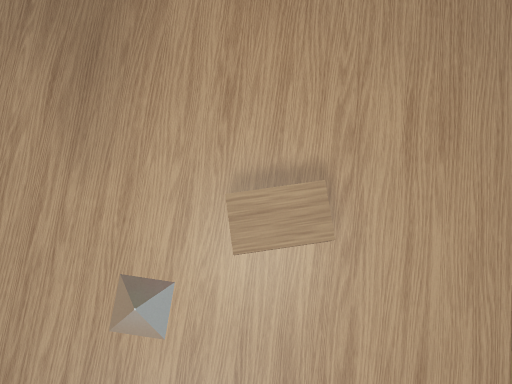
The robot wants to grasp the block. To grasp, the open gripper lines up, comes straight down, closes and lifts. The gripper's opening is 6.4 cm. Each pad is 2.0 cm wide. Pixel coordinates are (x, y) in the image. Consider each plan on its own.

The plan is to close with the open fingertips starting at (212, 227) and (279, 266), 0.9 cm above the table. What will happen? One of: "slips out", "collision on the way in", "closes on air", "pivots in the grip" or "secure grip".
slips out

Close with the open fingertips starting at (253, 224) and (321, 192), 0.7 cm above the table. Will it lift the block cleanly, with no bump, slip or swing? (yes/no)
no

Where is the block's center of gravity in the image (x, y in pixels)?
(278, 218)

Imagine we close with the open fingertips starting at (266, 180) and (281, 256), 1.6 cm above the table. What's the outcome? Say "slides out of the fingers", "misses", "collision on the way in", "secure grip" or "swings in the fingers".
secure grip

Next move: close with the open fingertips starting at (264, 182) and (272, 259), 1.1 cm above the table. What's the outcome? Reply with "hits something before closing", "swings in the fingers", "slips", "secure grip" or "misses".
secure grip

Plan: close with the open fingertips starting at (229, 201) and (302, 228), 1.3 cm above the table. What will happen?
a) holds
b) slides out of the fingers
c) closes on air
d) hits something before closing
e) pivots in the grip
d

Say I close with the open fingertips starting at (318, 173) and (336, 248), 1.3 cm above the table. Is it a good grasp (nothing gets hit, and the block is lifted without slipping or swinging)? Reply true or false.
true

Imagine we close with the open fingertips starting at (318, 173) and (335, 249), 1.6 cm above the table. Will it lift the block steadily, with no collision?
Yes.

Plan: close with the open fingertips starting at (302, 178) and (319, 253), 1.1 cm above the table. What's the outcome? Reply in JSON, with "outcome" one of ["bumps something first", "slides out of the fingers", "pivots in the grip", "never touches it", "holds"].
{"outcome": "holds"}

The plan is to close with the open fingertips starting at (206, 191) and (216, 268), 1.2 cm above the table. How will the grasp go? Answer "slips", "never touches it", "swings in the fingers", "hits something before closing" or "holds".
never touches it

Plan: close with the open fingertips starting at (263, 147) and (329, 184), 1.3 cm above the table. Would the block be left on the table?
Yes.

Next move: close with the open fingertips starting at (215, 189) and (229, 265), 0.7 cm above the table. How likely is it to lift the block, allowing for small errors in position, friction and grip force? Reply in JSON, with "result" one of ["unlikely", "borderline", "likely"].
{"result": "borderline"}
